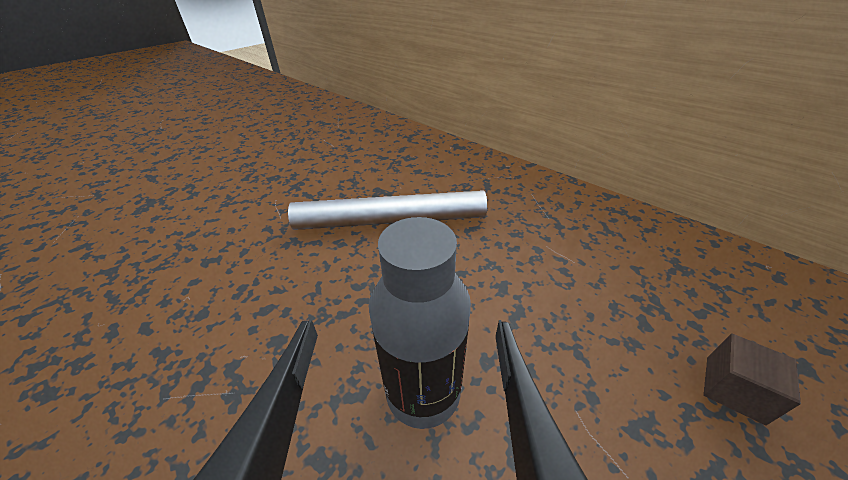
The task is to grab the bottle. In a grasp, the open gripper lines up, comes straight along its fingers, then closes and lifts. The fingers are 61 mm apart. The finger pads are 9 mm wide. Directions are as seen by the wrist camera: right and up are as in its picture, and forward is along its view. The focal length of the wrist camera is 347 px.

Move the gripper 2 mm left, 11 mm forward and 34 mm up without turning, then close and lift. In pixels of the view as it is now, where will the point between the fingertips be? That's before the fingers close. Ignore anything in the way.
(401, 227)

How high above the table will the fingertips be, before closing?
114 mm

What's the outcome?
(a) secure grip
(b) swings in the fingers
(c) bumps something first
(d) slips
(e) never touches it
a

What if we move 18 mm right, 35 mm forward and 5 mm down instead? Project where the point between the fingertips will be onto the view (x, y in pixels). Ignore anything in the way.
(450, 318)

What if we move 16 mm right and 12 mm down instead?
(452, 364)
